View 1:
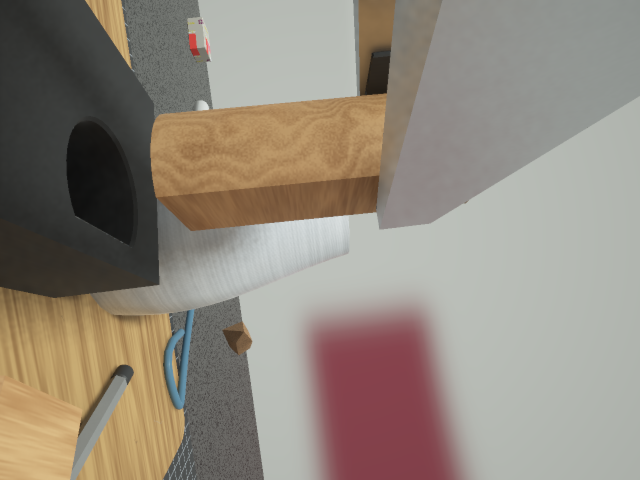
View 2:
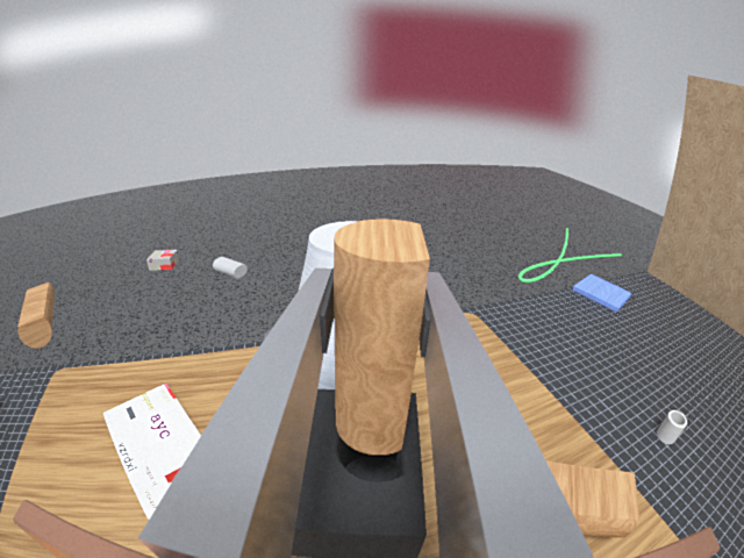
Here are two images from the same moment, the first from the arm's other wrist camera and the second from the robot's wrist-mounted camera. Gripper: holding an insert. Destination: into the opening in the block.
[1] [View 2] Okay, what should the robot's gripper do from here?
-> Shift the insert 1.0 mm right. Then slide it straight in.
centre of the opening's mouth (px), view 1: [108, 191]
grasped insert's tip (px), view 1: [174, 181]
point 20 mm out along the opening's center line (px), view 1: [178, 183]
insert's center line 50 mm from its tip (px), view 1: [346, 164]
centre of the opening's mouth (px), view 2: [377, 446]
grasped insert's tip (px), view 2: [377, 422]
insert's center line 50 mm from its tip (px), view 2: [384, 334]
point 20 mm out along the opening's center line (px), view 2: [379, 421]
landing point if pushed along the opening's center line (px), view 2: [375, 446]
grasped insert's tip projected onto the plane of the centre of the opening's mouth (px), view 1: [108, 188]
